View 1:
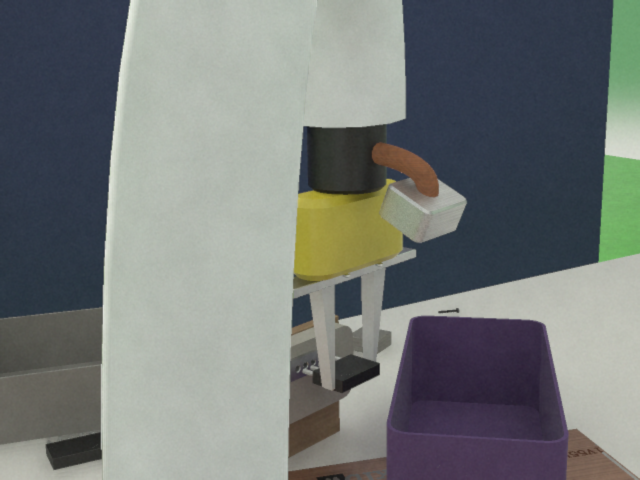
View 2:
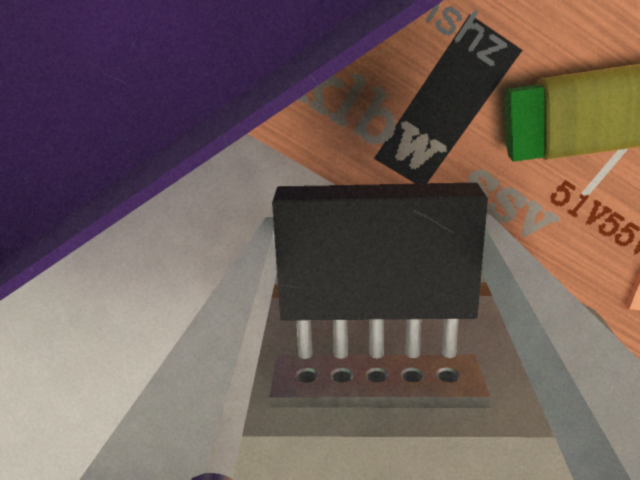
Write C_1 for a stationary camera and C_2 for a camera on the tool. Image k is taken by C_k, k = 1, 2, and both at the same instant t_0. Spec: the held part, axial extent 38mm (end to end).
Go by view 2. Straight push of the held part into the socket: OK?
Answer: Yes. It's lined up and straight, so slide it straight in.
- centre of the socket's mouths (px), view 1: (313, 362)
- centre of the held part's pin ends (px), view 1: (319, 364)
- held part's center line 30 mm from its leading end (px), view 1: (352, 374)
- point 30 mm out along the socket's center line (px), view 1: (345, 372)
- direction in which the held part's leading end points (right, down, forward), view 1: [-0.75, -0.15, 0.65]
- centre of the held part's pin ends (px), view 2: (376, 354)
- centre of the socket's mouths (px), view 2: (377, 375)
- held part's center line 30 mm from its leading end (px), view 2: (377, 230)
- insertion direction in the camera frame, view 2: [0.03, 0.91, 0.41]
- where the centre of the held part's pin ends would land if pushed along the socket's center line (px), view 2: (376, 374)
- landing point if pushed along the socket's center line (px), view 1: (313, 362)
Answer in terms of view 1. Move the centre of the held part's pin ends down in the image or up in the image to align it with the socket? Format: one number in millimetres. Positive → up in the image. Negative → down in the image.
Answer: 0.1
